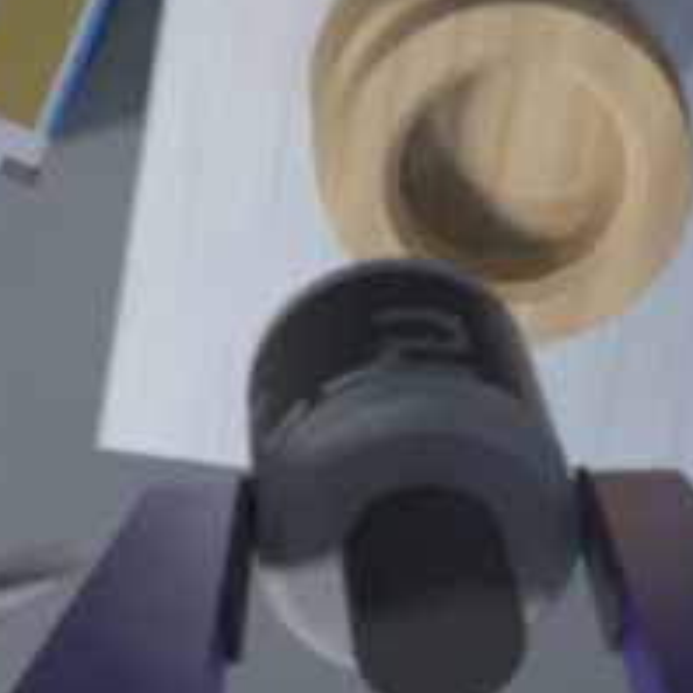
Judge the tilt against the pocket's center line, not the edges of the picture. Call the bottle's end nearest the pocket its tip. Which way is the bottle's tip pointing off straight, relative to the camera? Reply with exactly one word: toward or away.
toward
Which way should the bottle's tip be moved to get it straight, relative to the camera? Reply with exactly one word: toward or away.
away
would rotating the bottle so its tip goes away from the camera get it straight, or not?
yes
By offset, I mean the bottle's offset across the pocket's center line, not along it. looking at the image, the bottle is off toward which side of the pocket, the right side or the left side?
the left side
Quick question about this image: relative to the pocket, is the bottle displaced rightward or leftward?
It's displaced leftward.
